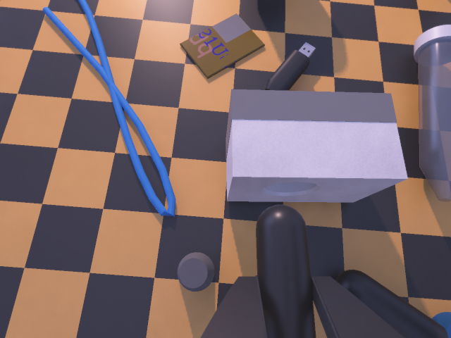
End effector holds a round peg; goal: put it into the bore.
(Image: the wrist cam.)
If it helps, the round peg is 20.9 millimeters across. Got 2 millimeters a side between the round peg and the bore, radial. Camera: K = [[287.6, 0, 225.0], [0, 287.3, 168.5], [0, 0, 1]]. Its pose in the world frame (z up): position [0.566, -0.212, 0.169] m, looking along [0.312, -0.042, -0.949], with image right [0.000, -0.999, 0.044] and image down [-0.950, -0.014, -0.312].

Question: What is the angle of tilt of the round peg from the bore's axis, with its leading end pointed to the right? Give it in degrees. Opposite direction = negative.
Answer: 0
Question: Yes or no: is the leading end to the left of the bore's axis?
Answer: Yes
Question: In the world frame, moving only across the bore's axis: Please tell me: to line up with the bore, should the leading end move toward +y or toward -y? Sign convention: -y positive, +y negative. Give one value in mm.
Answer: +9.5
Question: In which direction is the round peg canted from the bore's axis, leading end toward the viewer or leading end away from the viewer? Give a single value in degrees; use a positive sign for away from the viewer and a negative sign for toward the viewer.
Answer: 0
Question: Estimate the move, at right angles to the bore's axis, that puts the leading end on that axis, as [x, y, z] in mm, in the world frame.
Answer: [0.0, -9.5, -14.7]
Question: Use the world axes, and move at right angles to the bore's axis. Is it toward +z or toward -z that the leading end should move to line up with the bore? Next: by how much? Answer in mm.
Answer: -z, 14.7 mm
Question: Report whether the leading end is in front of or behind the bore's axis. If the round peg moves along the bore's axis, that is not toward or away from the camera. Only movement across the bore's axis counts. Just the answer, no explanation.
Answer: In front
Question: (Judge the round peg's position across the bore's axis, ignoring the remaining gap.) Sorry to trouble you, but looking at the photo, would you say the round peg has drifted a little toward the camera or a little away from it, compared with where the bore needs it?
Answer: toward
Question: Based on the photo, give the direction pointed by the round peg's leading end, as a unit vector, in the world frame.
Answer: [1.00, 0.00, 0.00]
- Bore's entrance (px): (290, 189)
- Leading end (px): (279, 205)
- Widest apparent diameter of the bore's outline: 52 px
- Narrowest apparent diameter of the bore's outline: 12 px
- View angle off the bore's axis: 76°
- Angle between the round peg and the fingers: 53°
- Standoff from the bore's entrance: 10.8 mm
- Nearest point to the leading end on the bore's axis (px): (292, 211)
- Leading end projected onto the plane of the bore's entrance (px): (277, 181)
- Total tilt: 0°
